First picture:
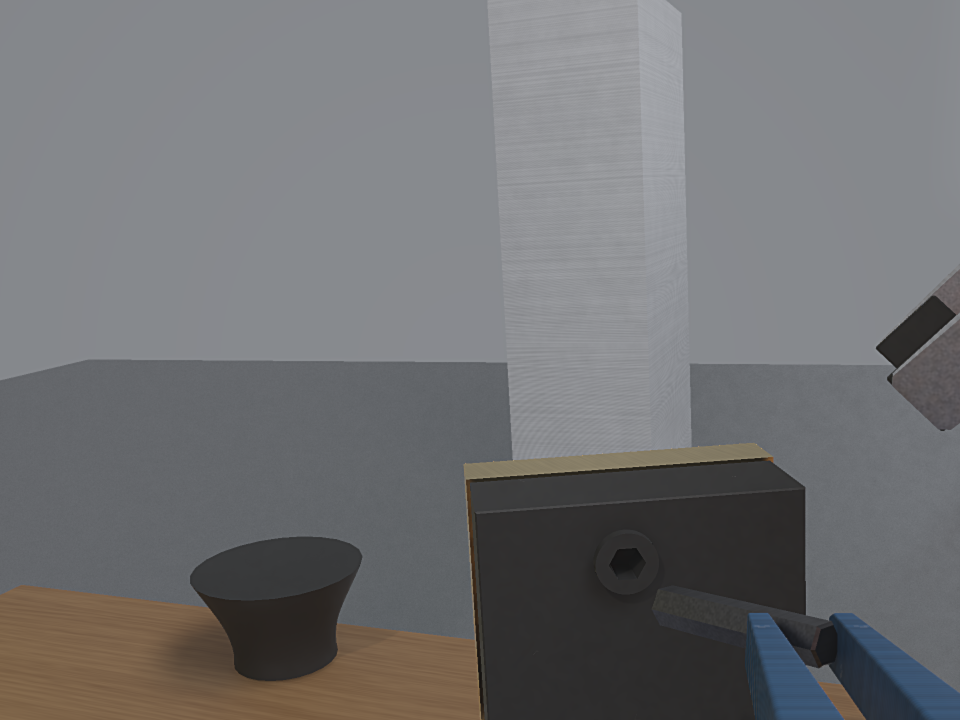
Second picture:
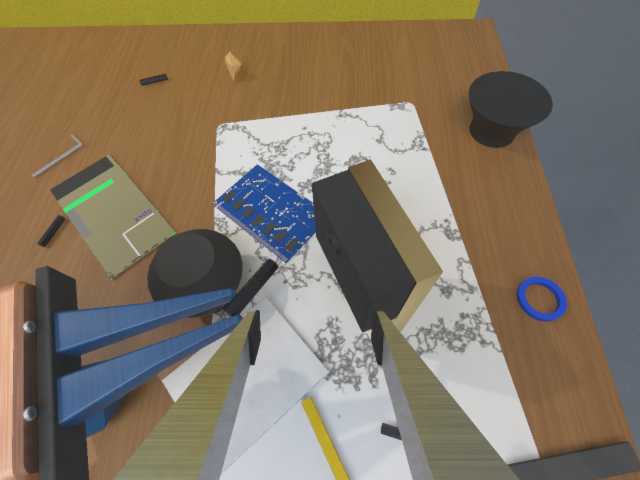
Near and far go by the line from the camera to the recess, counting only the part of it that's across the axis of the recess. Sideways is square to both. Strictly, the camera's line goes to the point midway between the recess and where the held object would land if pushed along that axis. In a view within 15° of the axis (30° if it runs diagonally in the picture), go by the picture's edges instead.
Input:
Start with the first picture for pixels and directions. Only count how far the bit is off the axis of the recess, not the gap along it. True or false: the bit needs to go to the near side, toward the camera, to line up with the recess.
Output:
False
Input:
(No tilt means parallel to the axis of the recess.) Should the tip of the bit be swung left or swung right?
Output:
It should be swung right.
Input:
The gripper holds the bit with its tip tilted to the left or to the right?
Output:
The tip is tilted to the left.
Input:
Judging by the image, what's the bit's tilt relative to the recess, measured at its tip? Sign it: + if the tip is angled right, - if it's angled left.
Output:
-32.8°
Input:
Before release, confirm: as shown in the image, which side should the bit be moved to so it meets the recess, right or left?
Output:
Left
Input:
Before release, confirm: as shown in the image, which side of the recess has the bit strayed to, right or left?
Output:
Right
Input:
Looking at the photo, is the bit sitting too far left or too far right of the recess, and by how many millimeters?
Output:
Too far right, 2 mm
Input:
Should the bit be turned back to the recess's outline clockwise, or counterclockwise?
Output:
counterclockwise
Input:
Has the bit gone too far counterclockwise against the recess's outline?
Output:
No
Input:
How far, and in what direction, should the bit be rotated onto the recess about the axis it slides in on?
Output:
3.4 degrees counterclockwise
